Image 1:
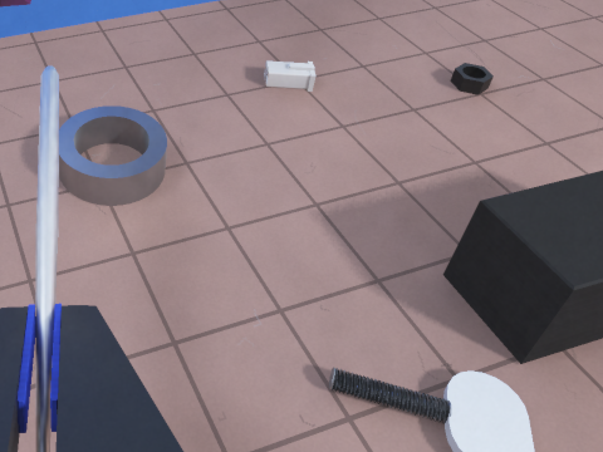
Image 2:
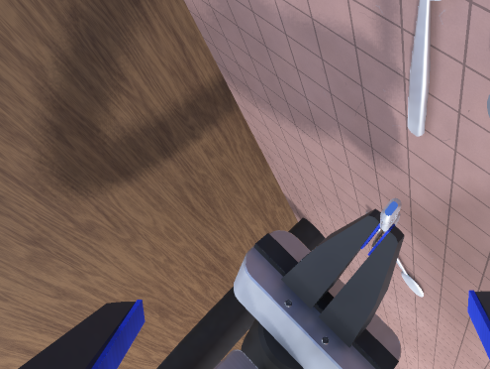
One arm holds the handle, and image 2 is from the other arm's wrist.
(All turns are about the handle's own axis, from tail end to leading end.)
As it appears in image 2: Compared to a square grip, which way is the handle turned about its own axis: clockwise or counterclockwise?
counterclockwise
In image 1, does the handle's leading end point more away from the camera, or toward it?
away
